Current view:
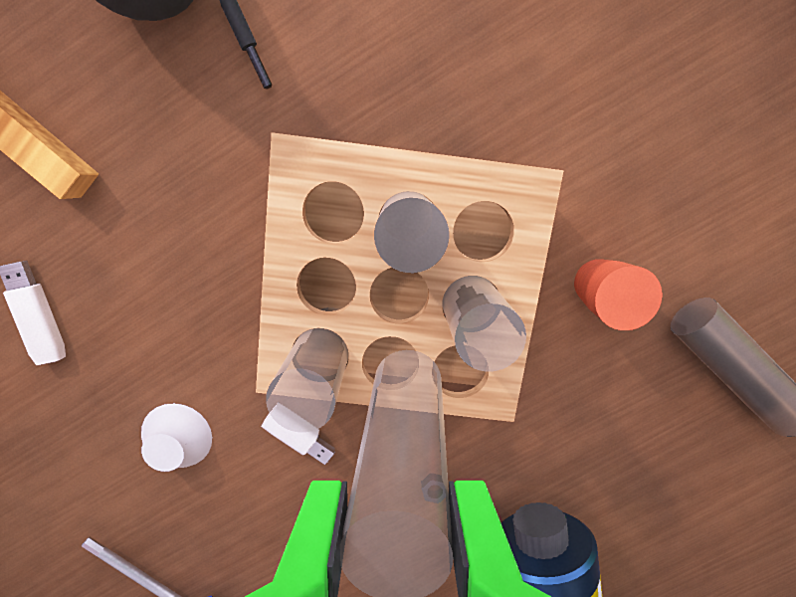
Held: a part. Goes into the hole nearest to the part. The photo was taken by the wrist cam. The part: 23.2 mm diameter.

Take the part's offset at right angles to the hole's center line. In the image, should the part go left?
Yes
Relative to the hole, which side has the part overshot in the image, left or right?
Right
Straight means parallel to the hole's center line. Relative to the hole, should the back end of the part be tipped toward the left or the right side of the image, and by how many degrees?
Toward the right side, 3.0 degrees
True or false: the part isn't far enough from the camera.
True
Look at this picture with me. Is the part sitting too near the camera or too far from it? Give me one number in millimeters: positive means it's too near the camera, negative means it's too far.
+7.4 mm
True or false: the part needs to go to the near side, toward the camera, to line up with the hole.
False
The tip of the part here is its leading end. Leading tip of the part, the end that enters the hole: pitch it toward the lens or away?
Away
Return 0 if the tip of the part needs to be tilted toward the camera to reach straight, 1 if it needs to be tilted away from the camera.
1
